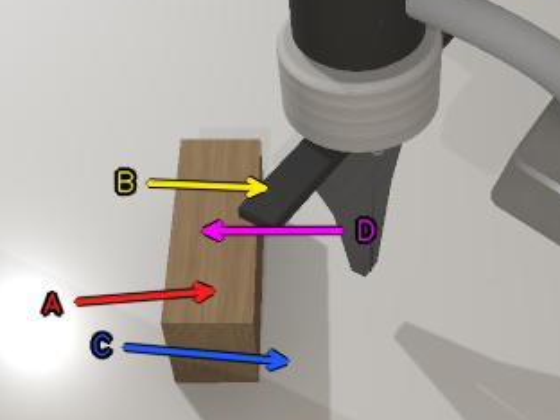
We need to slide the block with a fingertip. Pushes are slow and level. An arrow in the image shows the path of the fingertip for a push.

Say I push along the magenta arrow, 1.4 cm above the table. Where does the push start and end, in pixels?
From (340, 230) to (205, 230)

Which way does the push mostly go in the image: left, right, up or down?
left

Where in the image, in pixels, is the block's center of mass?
(218, 257)

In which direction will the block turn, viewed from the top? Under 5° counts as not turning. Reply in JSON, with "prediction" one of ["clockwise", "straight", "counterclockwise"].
{"prediction": "counterclockwise"}
